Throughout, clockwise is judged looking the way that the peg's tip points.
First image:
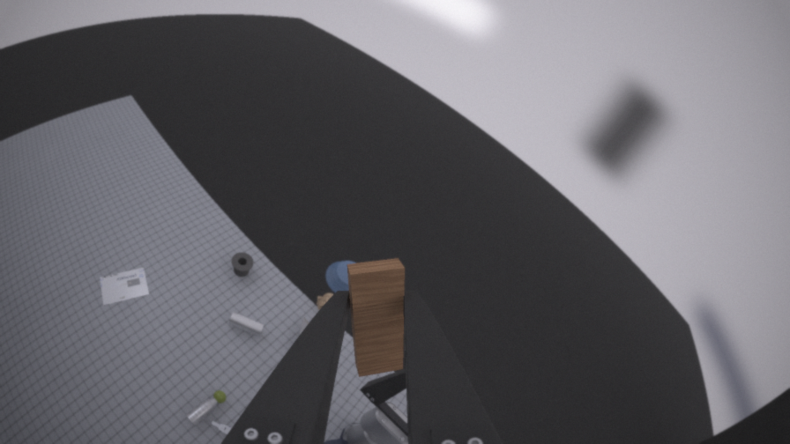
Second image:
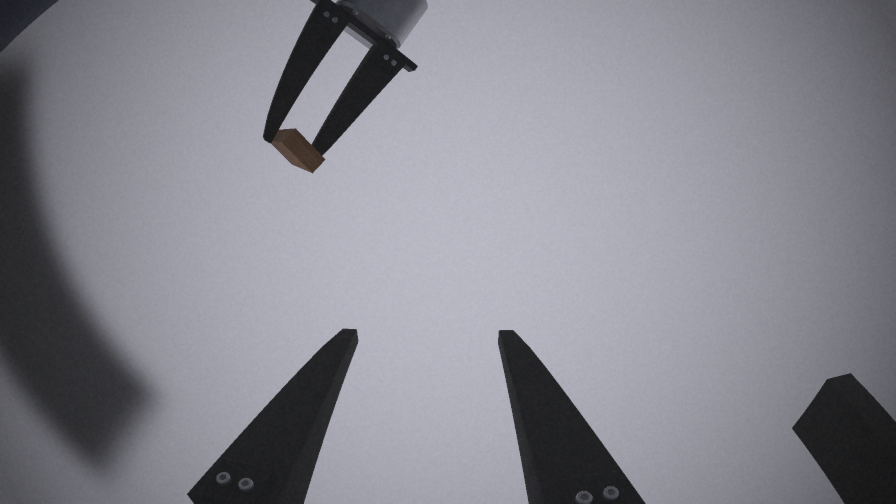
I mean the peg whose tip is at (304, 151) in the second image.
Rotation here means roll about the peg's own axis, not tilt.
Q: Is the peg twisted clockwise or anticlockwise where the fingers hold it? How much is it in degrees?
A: 16° anticlockwise

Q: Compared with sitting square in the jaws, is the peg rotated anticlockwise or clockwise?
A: Anticlockwise
